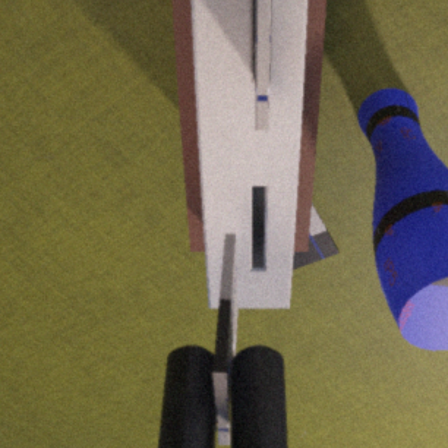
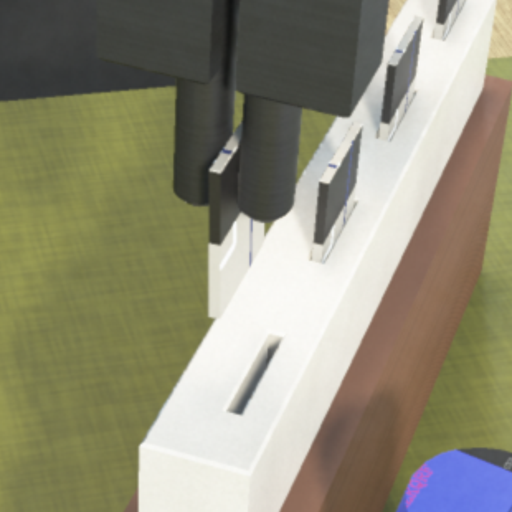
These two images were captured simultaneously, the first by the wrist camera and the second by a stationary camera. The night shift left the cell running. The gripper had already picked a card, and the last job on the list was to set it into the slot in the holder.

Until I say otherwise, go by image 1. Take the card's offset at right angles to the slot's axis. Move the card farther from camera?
Yes
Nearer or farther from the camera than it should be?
nearer
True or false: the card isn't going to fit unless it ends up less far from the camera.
False
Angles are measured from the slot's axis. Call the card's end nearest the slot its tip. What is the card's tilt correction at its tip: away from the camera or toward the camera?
The tip needs 2° away from the camera.
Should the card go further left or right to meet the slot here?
right
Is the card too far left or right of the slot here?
left
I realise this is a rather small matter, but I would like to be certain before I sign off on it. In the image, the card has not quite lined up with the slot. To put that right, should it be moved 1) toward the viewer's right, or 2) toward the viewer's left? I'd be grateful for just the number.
1
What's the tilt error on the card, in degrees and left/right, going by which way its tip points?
2° right
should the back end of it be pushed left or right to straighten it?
right
